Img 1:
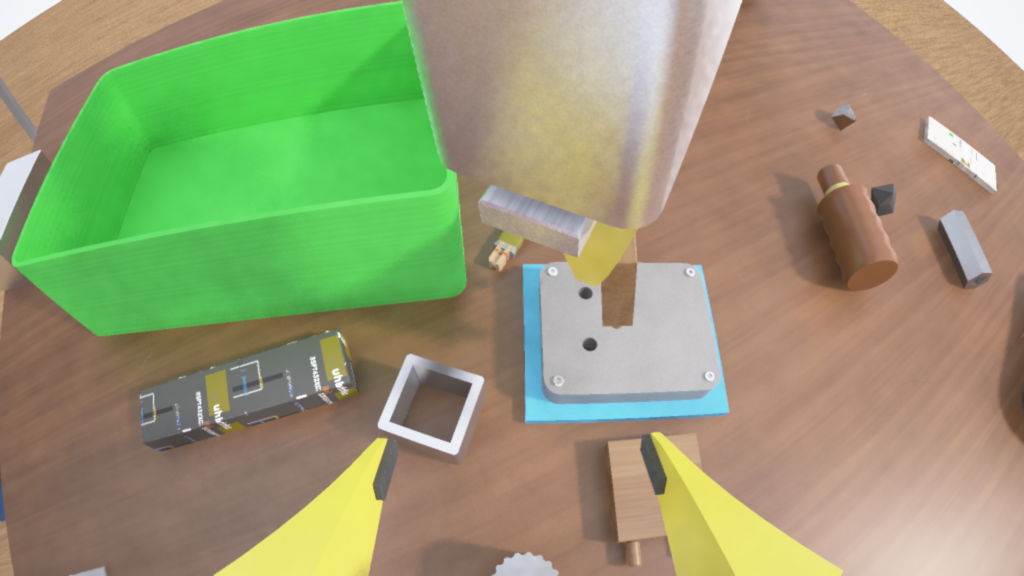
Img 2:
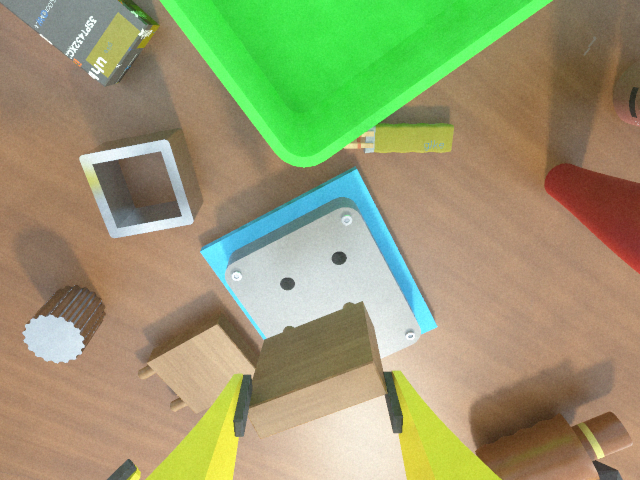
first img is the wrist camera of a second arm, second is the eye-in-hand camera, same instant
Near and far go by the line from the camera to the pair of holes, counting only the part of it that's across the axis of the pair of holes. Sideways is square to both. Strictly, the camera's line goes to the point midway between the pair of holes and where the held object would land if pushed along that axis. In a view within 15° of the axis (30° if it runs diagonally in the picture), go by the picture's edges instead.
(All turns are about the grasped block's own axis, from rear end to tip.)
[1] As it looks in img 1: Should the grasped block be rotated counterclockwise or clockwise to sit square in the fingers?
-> clockwise
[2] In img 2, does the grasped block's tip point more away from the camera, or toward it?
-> away
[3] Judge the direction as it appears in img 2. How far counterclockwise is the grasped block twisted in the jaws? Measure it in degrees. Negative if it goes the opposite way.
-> 23
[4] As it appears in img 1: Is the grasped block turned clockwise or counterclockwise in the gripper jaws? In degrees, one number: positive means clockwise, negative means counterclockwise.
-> -23
